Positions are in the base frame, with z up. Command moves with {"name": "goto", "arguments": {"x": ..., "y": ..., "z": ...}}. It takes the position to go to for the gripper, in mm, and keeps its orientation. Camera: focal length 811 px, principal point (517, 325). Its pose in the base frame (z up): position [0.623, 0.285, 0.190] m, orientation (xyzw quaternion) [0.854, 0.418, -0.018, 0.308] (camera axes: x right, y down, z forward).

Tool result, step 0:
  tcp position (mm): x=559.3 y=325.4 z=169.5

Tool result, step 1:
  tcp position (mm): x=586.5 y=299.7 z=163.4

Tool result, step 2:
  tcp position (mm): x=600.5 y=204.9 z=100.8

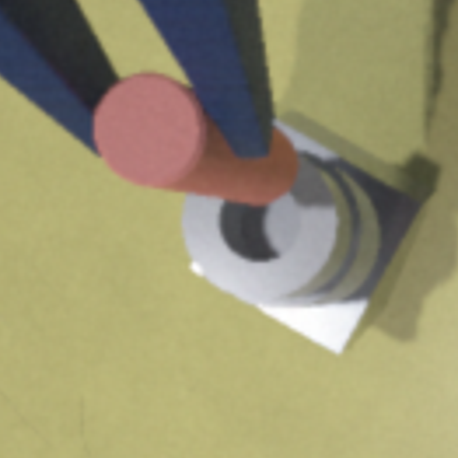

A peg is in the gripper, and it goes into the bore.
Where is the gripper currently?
x=600.5 y=204.9 z=100.8
